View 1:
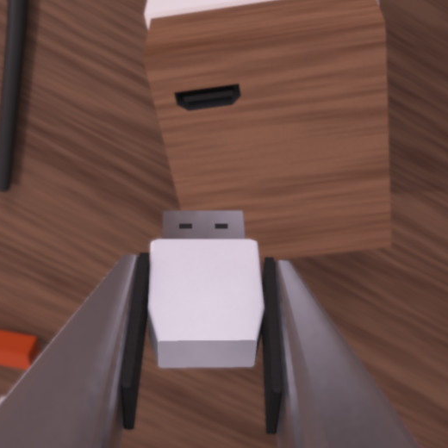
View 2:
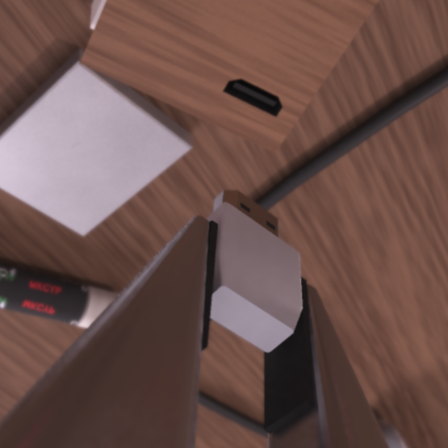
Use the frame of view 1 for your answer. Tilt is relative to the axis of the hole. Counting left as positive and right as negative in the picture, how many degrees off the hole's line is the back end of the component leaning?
-3°
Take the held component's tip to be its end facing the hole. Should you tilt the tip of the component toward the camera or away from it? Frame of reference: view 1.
away
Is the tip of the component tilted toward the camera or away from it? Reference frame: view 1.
toward
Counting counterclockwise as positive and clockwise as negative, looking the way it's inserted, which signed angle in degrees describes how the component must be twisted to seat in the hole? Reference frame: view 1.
12°
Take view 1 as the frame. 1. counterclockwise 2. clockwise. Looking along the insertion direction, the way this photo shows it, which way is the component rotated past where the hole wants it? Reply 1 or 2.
2
